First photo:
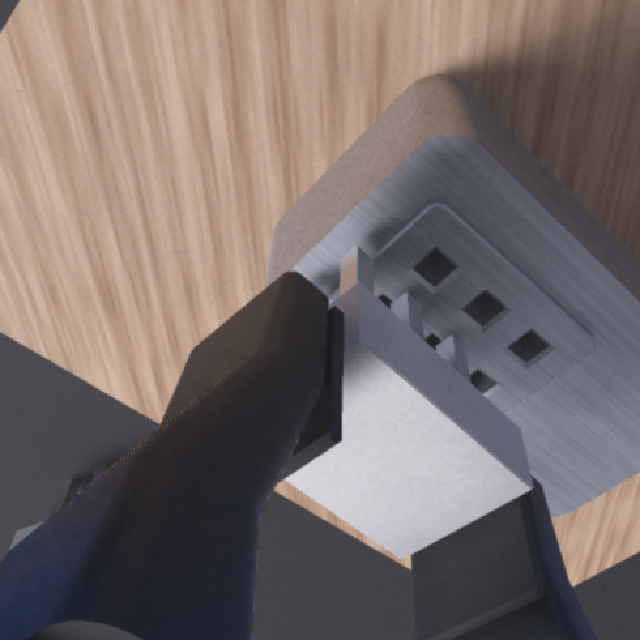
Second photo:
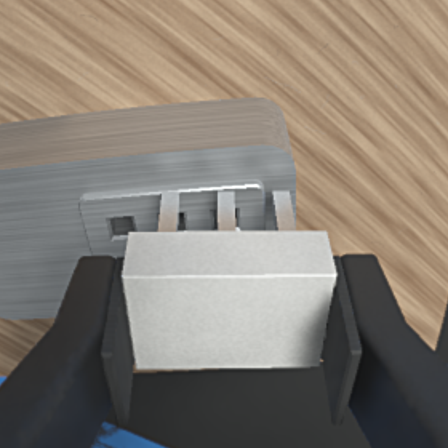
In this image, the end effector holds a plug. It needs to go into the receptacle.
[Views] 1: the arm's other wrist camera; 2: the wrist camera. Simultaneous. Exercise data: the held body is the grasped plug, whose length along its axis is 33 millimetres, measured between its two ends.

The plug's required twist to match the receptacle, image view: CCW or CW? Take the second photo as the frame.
CCW
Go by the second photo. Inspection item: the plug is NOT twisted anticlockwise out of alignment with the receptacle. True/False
True
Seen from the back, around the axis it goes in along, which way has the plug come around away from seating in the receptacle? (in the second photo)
Clockwise
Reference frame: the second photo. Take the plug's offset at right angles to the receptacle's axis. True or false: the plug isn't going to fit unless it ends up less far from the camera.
False
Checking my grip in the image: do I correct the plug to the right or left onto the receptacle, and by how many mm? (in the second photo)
Left, 11.1 mm
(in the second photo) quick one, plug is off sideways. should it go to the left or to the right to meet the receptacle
to the left
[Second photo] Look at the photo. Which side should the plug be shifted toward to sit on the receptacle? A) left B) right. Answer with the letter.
A
